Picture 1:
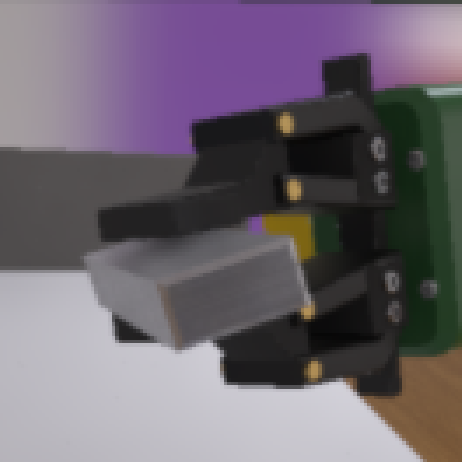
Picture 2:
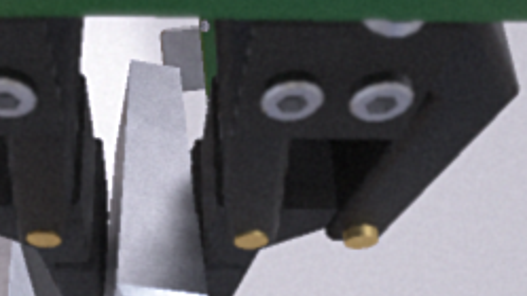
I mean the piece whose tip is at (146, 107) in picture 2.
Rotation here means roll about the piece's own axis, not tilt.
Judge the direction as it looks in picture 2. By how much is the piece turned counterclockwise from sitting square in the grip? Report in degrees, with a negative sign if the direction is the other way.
-10
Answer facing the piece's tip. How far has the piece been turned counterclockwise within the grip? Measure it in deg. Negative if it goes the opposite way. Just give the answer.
10
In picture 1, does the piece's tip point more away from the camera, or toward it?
Toward
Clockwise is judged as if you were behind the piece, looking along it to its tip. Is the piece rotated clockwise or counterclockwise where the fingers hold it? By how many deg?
Clockwise, 10 deg
